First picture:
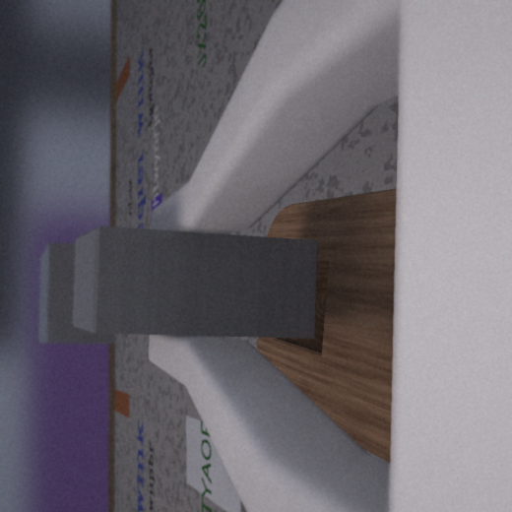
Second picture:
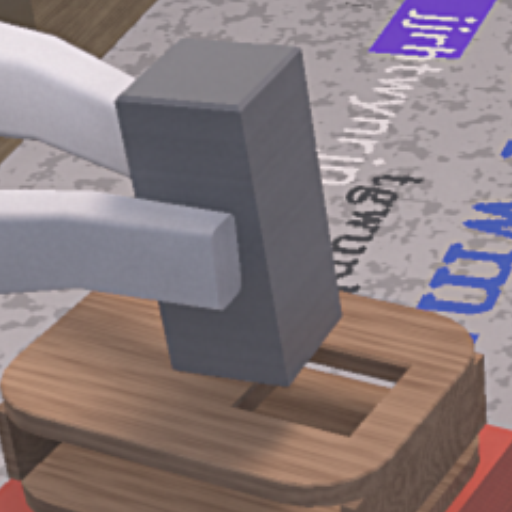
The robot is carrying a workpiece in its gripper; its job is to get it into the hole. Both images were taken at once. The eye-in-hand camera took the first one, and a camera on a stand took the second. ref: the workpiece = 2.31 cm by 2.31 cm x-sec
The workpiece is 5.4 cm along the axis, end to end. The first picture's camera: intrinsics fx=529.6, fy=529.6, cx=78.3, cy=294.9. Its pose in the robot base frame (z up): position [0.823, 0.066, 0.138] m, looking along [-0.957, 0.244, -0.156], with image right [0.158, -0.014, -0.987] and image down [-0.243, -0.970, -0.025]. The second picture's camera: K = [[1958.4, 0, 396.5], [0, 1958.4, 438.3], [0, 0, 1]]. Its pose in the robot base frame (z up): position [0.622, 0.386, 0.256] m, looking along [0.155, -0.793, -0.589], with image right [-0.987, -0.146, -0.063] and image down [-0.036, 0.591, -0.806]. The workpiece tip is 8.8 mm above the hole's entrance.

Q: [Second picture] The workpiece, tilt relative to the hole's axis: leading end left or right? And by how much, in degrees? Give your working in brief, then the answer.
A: Leading end at (259, 346)
50 mm back along its center line: (212, 94)
If it were straight, that would be at (227, 94)
The difference has a component of 14.8 px left
At about 6.06 px/mm, that's 14.8 / 6.06 = 2.4 mm
Its rear end leans asin(2.4 / 50) = 3° that way, so its leading end points right
=> 3° right

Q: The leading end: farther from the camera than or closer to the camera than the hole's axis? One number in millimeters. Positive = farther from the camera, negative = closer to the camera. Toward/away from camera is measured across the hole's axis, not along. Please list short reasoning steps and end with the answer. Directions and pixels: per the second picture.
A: The second picture: leading end at (259, 346), hole at (323, 385)
The first picture: leading end at (289, 289), hole at (298, 303)
Let g be the gap along the axis, d the offset away from the second picture's camera, and s the offset to the right in the second picture
s ≈ -10.7 mm
In the second picture it looks 8.2 mm out along the axis: 0.83 g + 0.56 d + 0.01 s = 8.2
In the first picture it looks -3.6 mm across the axis (down is positive): 0.88 d + 0.48 s = -3.6
Solving: g = 8.8 mm, d = 1.7 mm
=> 1.7

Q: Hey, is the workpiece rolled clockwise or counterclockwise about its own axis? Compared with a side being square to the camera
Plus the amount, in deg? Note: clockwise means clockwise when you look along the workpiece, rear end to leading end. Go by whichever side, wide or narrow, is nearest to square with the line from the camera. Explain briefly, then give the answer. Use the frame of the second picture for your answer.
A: Across its leading end, its midline runs from (206, 339) to (313, 353)
Square to the camera, that would run from (199, 357) to (318, 335)
So it's rolled about 32° clockwise
=> 32° clockwise

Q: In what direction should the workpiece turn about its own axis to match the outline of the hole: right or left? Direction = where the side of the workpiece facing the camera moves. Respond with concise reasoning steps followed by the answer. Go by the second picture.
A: Across its leading end, its midline runs from (206, 339) to (313, 353)
Matched to the hole, that would run from (208, 336) to (310, 356)
So it's rolled about 5° right
=> left

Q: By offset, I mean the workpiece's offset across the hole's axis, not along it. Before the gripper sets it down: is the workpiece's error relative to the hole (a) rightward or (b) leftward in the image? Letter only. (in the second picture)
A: b
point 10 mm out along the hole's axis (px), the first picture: (264, 303)
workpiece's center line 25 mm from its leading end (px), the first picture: (198, 285)
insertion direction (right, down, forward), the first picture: [0.99, 0.03, 0.16]
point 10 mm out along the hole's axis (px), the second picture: (318, 339)
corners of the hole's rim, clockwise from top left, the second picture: (299, 339), (409, 365), (348, 434), (235, 405)
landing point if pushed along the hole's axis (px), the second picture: (264, 386)
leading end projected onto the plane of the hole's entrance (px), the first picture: (321, 290)

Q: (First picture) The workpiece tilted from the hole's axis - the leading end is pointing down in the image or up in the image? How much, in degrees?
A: 1° down

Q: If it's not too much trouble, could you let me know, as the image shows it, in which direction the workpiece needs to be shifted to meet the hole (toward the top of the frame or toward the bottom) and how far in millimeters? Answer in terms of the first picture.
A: Toward the bottom of the frame, 3.7 mm

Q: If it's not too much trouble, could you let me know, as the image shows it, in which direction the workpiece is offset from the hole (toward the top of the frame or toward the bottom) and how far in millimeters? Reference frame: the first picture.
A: Toward the top of the frame, 3.7 mm
